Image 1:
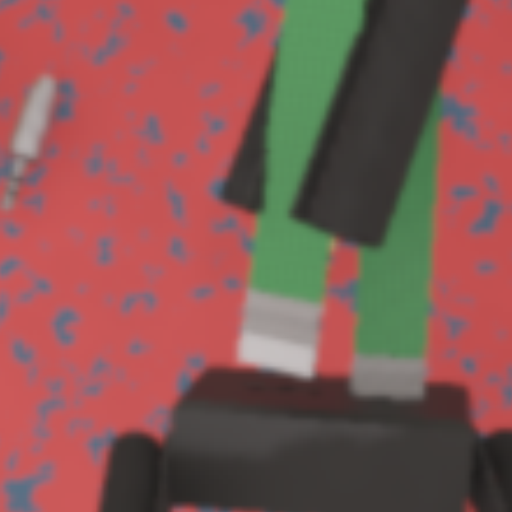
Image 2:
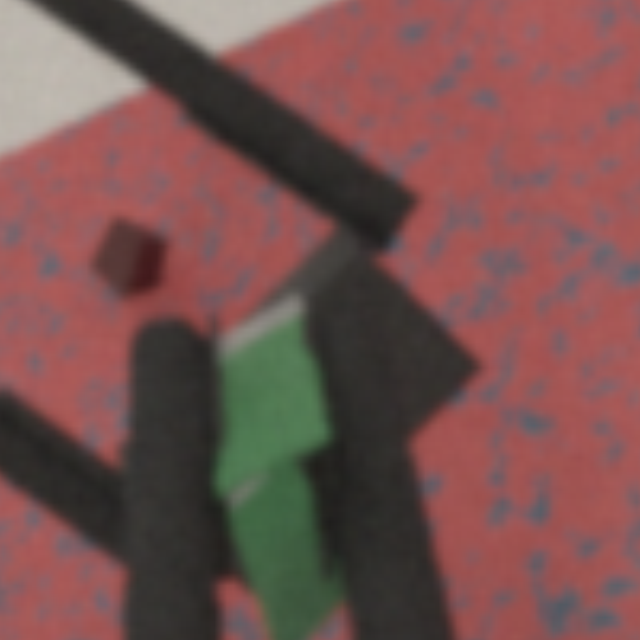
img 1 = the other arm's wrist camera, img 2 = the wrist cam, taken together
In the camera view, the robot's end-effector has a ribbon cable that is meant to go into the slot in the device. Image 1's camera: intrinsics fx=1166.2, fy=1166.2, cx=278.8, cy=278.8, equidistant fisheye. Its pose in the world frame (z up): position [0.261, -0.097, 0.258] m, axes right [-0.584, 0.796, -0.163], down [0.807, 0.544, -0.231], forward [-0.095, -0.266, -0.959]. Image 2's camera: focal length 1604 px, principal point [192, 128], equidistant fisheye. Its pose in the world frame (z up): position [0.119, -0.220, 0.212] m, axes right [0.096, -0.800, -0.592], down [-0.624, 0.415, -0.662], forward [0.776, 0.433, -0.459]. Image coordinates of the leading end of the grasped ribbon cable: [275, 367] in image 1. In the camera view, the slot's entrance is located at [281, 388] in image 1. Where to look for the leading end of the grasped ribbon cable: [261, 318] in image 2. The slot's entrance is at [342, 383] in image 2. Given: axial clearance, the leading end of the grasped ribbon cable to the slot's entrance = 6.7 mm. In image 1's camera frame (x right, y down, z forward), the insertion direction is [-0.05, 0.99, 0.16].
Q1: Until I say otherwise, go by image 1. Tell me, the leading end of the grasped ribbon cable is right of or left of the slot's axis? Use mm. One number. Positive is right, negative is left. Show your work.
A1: Leading end at [275, 367], slot at [281, 388]
Gap along the axis ≈ 6.7 mm
Pushed straight in, it lands at [273, 414]
Its miss has a component of 7.1 px left
Scale that way ≈ 6.97 px/mm
Offset = 7.1 / 6.97 = 1.0 mm
Answer: -1.0
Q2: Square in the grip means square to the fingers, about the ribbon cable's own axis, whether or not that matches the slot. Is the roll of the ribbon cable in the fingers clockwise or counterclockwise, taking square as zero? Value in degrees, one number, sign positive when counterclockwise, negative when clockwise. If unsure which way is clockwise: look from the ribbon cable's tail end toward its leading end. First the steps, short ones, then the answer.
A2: Across its leading end, its midline runs from [239, 358] to [312, 376]
Square in the fingers, that would run from [252, 356] to [299, 379]
So it's rolled about 31° counterclockwise
Answer: 31
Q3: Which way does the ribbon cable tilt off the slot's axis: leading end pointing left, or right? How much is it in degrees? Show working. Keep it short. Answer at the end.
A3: Leading end at [275, 367]
30 mm back along its center line: [305, 149]
If it were straight, that would be at [285, 146]
The difference has a component of 19.4 px right
At about 7.6 px/mm, that's 19.4 / 7.6 = 2.6 mm
Its tail end leans asin(2.6 / 30) = 5° that way, so its leading end points left
Answer: Left, 5°
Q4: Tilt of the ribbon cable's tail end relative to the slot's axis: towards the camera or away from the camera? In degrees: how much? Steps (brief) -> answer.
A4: If it were straight, the ribbon cable would be seen about 77° from end-on
It's seen about 74° from end-on
Its tail end leans 77 - 74 = 3° towards the camera, so its leading end points away from the camera
Answer: Towards, 3°
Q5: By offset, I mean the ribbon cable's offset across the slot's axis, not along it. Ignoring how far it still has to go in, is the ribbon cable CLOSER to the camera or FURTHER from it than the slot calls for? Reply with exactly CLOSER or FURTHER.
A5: CLOSER
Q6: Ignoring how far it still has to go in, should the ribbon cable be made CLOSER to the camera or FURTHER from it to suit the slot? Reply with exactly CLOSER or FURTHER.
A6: FURTHER
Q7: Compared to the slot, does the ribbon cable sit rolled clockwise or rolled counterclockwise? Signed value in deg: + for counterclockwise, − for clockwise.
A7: -14
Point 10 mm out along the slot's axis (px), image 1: [284, 322]
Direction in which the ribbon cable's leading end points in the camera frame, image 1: [-0.13, 0.97, 0.21]
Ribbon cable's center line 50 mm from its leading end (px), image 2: [271, 438]
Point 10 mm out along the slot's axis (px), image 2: [356, 402]
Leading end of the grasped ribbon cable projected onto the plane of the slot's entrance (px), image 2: [255, 308]
